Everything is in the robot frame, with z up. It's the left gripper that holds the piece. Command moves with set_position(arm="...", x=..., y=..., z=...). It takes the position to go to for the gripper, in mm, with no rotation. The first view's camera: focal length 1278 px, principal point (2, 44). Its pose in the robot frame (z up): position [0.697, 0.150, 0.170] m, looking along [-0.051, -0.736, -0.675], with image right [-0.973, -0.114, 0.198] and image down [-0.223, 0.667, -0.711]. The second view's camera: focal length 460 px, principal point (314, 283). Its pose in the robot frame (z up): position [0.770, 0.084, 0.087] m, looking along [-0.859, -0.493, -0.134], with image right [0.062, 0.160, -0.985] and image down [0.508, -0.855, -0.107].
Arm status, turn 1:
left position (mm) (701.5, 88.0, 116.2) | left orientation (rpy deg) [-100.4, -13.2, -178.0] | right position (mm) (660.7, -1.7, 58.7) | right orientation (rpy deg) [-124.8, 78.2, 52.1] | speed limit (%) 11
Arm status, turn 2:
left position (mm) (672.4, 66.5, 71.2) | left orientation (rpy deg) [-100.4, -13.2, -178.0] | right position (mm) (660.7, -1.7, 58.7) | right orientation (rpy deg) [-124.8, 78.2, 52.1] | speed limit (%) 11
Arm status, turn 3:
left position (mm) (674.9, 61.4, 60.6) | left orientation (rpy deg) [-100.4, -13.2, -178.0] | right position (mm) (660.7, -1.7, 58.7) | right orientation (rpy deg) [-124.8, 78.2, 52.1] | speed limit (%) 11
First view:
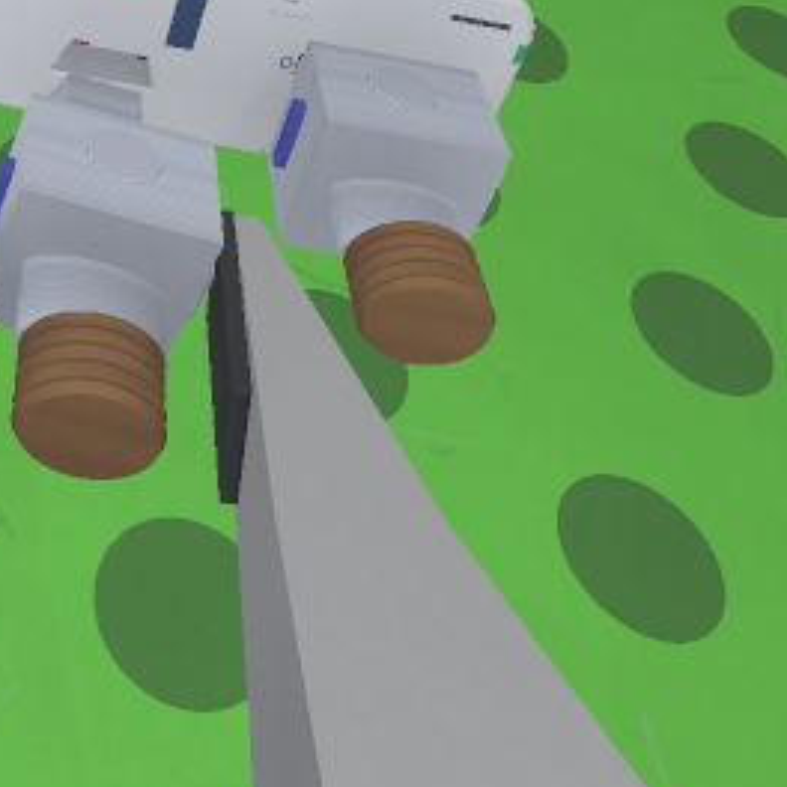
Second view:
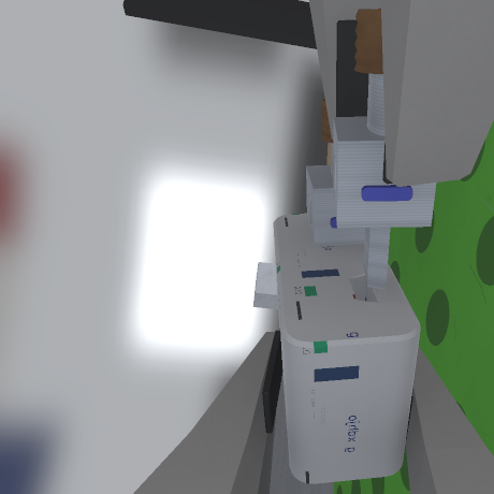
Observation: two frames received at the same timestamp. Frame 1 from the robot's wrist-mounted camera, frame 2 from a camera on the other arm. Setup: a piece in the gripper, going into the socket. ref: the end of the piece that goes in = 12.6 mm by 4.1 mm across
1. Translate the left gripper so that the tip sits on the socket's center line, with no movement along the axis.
set_position(arm="left", x=674.9, y=61.0, z=63.0)
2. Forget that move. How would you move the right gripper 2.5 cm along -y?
set_position(arm="right", x=660.7, y=-26.7, z=58.7)
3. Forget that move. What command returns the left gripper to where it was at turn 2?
set_position(arm="left", x=672.4, y=66.5, z=71.2)
